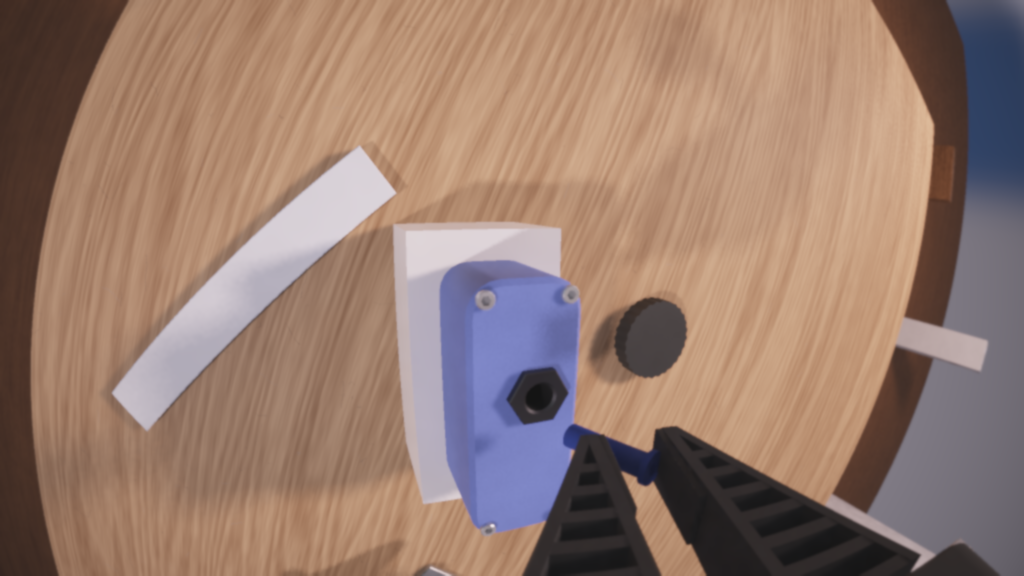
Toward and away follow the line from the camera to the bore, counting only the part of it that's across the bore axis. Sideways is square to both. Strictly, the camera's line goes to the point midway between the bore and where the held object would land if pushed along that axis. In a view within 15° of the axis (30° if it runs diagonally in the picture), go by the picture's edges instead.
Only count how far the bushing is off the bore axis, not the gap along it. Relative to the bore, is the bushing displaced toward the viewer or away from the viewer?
Away from the viewer

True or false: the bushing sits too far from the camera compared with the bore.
True

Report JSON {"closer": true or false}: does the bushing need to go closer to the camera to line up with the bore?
{"closer": true}

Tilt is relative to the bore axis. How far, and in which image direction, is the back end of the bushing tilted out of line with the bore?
18° to the right

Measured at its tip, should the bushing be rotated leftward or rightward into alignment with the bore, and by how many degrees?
Rightward, 18°

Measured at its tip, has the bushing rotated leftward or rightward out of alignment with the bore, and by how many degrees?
Leftward, 18°
